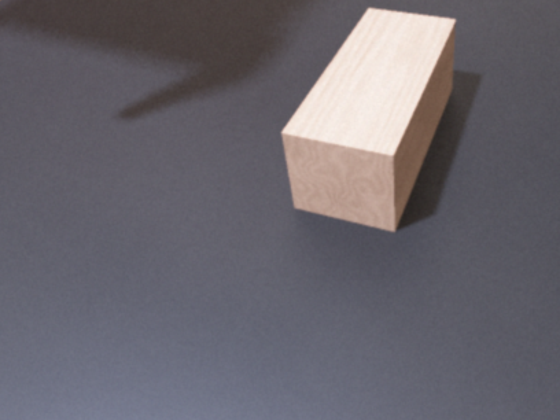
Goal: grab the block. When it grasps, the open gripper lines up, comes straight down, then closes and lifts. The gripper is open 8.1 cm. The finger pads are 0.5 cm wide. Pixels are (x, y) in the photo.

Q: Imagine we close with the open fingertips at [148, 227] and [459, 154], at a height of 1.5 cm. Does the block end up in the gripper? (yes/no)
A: no
